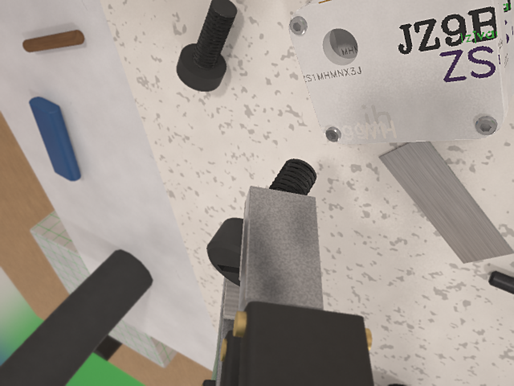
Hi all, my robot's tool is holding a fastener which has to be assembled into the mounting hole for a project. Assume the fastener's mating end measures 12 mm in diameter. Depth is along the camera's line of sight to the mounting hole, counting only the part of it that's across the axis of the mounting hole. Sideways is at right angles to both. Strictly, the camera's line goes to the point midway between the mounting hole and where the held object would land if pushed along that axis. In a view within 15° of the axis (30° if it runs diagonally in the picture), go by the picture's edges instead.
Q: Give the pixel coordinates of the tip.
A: (301, 171)

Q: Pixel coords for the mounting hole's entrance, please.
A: (339, 47)

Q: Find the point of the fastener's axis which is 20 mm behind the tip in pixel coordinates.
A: (273, 214)

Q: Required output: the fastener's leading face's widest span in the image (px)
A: 35

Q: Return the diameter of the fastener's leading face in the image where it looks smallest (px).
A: 21

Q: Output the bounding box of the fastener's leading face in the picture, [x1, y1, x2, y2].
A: [285, 157, 317, 183]

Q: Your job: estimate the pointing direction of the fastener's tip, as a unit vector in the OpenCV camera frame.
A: [0.48, -0.70, 0.53]

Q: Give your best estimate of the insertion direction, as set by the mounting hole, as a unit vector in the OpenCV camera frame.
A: [0.52, -0.60, 0.61]

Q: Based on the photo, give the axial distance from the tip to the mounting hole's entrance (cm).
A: 3.49

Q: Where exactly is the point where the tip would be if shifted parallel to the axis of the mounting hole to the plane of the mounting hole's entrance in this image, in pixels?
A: (343, 118)

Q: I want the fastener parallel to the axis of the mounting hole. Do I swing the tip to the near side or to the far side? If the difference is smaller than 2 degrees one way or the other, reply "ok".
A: Far side

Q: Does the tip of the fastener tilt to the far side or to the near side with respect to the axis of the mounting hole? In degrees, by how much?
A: 5 degrees to the near side

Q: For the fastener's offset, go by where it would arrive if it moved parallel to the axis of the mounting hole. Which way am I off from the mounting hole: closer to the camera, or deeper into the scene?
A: Deeper into the scene.

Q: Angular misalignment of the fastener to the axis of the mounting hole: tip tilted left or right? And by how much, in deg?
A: 6 degrees left

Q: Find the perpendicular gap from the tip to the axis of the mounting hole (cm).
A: 2.78
